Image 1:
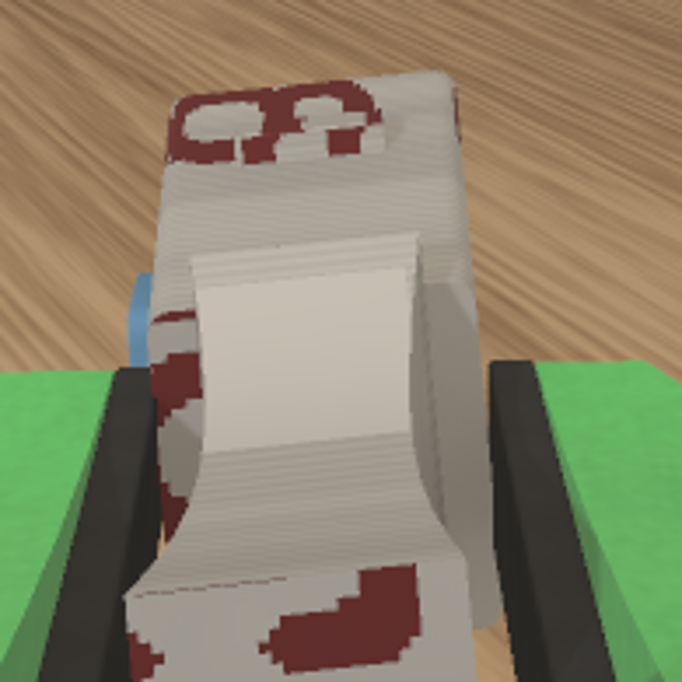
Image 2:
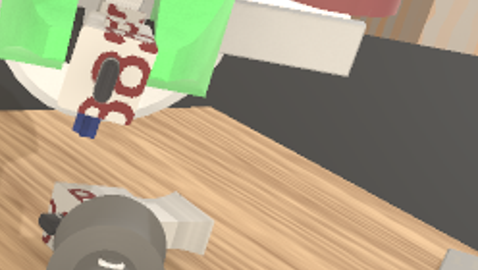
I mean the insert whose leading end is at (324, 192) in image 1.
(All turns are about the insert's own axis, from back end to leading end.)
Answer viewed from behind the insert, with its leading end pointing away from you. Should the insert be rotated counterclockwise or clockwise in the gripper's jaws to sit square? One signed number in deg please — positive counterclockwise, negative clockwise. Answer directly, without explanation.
-5
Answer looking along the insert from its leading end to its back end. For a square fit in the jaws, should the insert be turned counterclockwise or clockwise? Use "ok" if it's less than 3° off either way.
counterclockwise
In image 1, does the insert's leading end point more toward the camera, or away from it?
away
